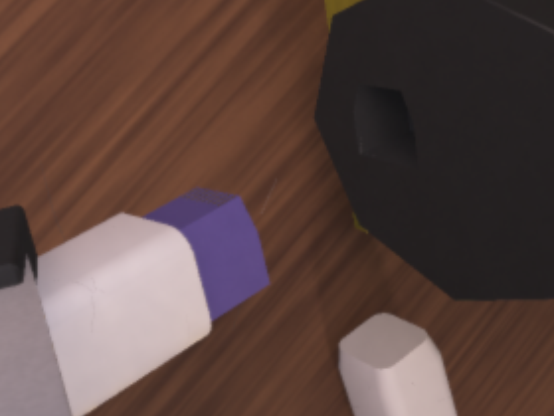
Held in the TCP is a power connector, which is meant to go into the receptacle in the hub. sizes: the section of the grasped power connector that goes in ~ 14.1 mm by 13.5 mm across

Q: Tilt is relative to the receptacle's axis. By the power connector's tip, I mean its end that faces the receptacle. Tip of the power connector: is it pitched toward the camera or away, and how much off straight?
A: Away, 5.2°

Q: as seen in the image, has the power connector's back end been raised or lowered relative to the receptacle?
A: it's been lowered.

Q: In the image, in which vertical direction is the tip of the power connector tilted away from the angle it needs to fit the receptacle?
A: Up

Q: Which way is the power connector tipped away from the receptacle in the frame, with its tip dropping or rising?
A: rising

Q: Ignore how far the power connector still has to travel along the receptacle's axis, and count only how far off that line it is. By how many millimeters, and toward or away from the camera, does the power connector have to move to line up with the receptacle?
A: 8 mm away from the camera.

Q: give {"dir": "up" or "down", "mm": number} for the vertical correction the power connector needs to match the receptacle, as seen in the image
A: {"dir": "up", "mm": 5}

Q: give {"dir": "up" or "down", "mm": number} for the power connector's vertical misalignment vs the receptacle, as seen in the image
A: {"dir": "down", "mm": 5}

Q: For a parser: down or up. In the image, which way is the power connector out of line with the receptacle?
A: down
